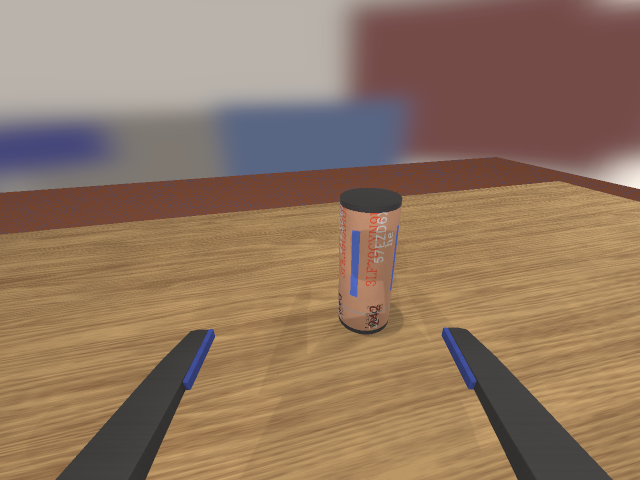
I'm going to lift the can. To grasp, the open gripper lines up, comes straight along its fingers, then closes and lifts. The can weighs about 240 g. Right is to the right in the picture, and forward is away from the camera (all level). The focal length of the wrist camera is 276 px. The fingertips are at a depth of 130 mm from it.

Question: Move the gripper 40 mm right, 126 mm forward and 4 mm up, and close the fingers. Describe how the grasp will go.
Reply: It's held firmly, and lifts cleanly.

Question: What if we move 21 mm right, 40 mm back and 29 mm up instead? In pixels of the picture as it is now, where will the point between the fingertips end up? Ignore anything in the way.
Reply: [401, 359]

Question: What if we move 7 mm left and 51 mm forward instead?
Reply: [313, 271]

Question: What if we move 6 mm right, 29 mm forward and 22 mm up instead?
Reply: [336, 258]

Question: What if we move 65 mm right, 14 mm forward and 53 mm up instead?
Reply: [478, 213]

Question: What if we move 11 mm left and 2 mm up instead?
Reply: [303, 328]

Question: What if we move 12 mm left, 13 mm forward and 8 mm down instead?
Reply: [304, 325]

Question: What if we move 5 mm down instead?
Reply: [326, 339]
